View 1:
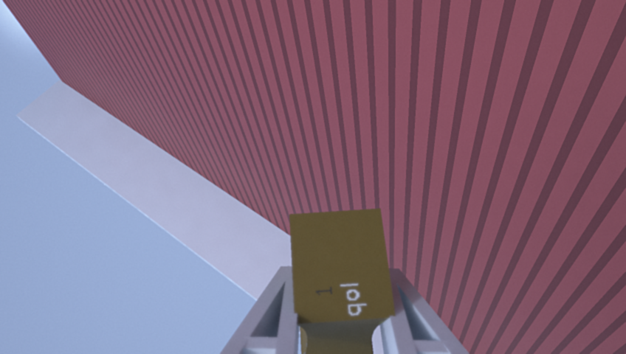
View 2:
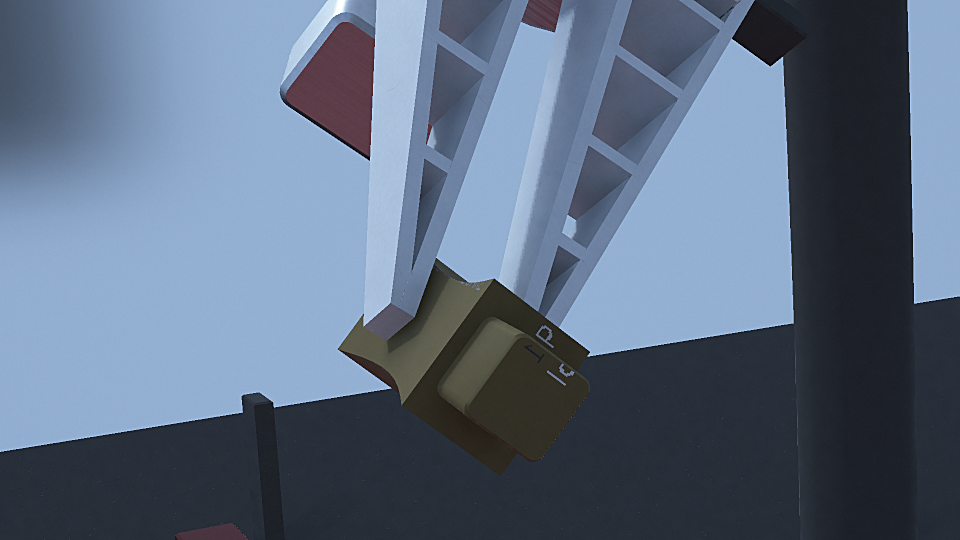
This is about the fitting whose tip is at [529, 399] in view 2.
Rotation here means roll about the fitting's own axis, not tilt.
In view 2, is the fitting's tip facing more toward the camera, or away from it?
Toward

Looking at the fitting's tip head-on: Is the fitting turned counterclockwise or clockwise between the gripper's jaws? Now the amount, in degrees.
5° clockwise
